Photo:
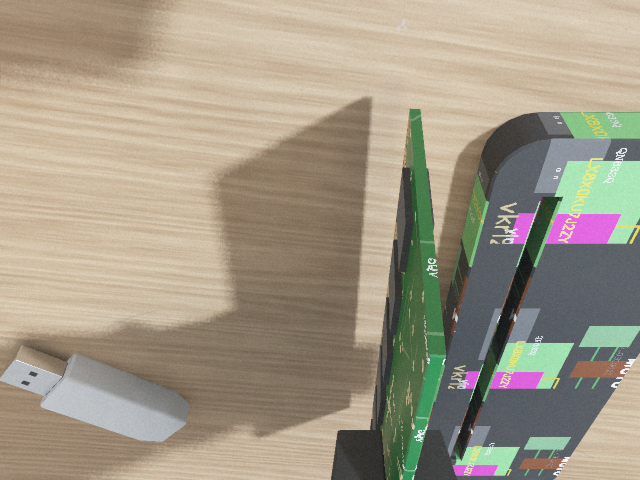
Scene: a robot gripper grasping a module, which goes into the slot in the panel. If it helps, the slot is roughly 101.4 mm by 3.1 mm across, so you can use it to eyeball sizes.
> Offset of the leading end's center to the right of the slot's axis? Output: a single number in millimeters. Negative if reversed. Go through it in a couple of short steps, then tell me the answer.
Leading end at (387, 318), slot at (490, 364)
Gap along the axis ≈ 2.2 mm
Pushed straight in, it lands at (386, 310)
Its miss has a component of 92.4 px to the left
Scale that way ≈ 4.52 px/mm
Offset = 92.4 / 4.52 = 20.4 mm
=> -20.4
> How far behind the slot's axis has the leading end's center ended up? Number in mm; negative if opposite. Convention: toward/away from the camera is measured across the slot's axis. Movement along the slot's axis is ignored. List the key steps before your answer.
Leading end at (387, 318), slot at (490, 364)
Gap along the axis ≈ 2.2 mm
Pushed straight in, it lands at (386, 310)
Its miss has a component of 68.3 px toward the viewer
Scale that way ≈ 2.64 px/mm
Offset = 68.3 / 2.64 = 25.9 mm
=> -25.9
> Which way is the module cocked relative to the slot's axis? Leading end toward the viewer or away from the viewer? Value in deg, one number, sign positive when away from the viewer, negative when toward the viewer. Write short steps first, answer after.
Leading end at (387, 318)
30 mm back along its center line: (389, 457)
If it were straight, that would be at (402, 457)
The difference has a component of 1.6 px toward the viewer
At about 2.75 px/mm, that's 1.6 / 2.75 = 0.6 mm
Its tail end leans asin(0.6 / 30) = 1° that way, so its leading end points away from the viewer
=> 1
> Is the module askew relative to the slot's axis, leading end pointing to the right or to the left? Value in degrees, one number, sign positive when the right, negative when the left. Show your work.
Leading end at (387, 318)
30 mm back along its center line: (389, 457)
If it were straight, that would be at (402, 457)
The difference has a component of 12.5 px to the left
At about 5.83 px/mm, that's 12.5 / 5.83 = 2.1 mm
Its tail end leans asin(2.1 / 30) = 4° that way, so its leading end points to the right
=> 4
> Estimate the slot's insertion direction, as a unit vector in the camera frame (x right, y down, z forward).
[0.00, -0.69, 0.72]
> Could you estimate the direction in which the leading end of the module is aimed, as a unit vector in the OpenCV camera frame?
[0.07, -0.69, 0.72]
